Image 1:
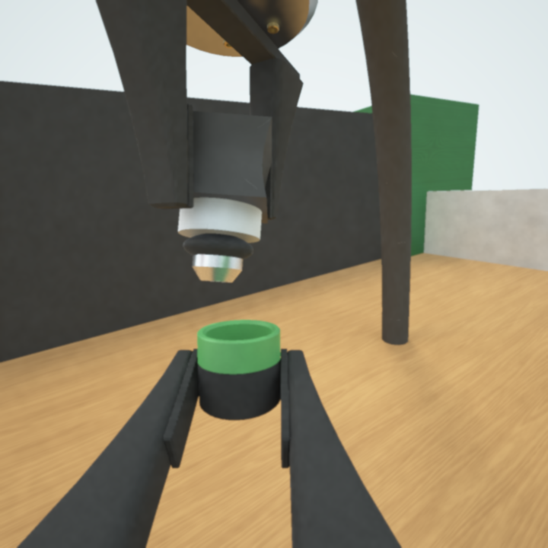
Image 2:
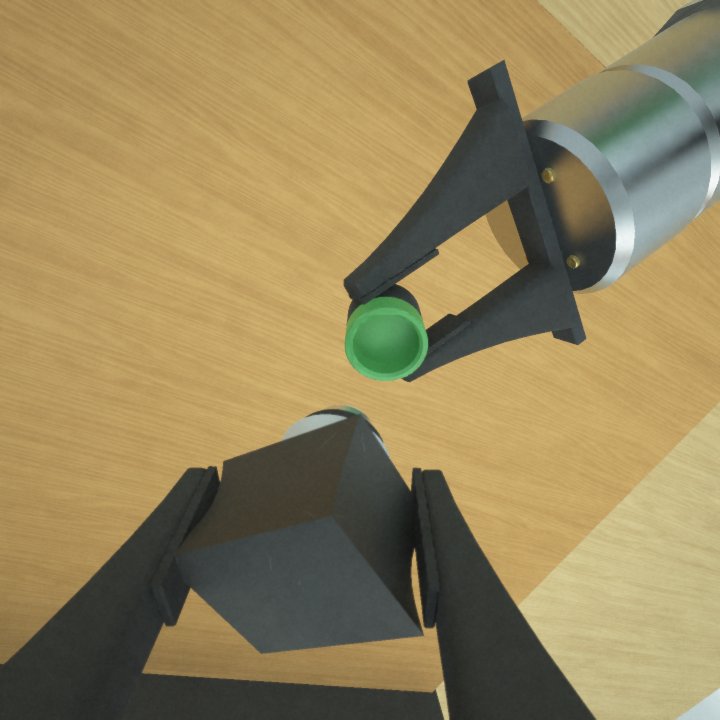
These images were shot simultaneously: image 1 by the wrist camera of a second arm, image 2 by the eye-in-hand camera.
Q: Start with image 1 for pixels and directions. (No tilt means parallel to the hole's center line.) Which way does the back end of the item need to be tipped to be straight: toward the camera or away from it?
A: The back end needs to be tipped toward the camera.
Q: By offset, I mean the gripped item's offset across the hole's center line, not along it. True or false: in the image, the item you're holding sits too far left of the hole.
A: True
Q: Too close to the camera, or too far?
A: Too far.
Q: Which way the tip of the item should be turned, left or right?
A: It should be turned to the right.
